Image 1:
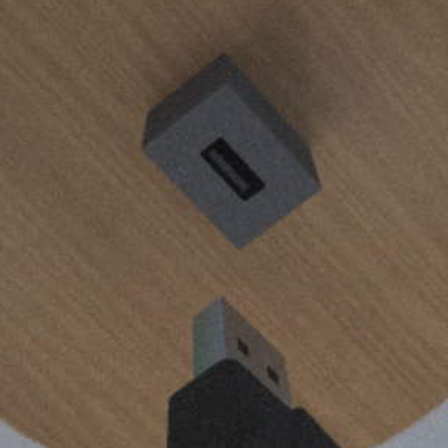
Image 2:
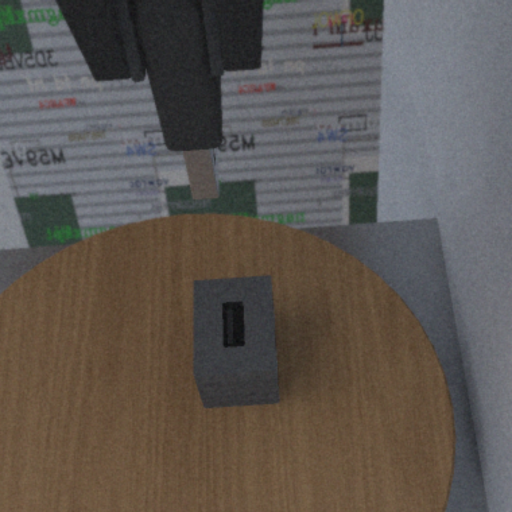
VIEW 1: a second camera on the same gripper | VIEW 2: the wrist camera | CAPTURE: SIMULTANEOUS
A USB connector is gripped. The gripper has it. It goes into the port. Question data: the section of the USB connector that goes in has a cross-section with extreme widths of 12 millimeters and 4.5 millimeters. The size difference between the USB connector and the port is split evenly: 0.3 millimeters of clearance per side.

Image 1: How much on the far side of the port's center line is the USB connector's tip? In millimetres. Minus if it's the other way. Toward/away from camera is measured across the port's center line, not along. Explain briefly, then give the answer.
Image 1: tip at (239, 336), port at (232, 169)
Image 2: tip at (205, 172), port at (233, 323)
Let g be the gap along the axis, d the offset away from image 1's camera, and s the offset to the right in image 1
s ≈ -0.6 mm
In image 1 it looks 19.4 mm out along the axis: 0.47 g + 0.88 d = 19.4
In image 2 it looks 25.9 mm out along the axis: 0.58 g - 0.59 d - 0.56 s = 25.9
Solving: g = 43.1 mm, d = -1.0 mm
=> -1.0
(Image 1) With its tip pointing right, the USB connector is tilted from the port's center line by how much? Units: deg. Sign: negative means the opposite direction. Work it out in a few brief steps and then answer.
Tip at (239, 336)
10 mm back along its center line: (245, 403)
If it were straight, that would be at (242, 401)
The difference has a component of 2.2 px right
At about 9.51 px/mm, that's 2.2 / 9.51 = 0.2 mm
Its tail end leans asin(0.2 / 10) = 1° that way, so its tip points left
=> -1
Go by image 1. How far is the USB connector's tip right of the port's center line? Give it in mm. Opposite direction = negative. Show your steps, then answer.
Tip at (239, 336), port at (232, 169)
Gap along the axis ≈ 43.2 mm
Pushed straight in, it lands at (229, 165)
Its miss has a component of 3.5 px left
Scale that way ≈ 5.8 px/mm
Offset = 3.5 / 5.8 = 0.6 mm
=> -0.6
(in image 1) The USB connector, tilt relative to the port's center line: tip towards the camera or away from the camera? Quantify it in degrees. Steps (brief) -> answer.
If it were straight, the USB connector would be seen about 39° from end-on
It's seen about 41° from end-on
Its tail end leans 41 - 39 = 2° away from the camera, so its tip points towards the camera
=> 2 degrees towards
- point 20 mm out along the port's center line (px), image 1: (237, 233)
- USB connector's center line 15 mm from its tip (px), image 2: (190, 95)
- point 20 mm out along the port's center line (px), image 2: (222, 266)
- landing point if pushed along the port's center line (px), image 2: (233, 320)
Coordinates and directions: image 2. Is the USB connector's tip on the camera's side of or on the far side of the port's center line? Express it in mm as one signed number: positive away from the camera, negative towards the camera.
1.0
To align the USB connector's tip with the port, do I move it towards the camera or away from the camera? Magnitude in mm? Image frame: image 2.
1.0 mm towards
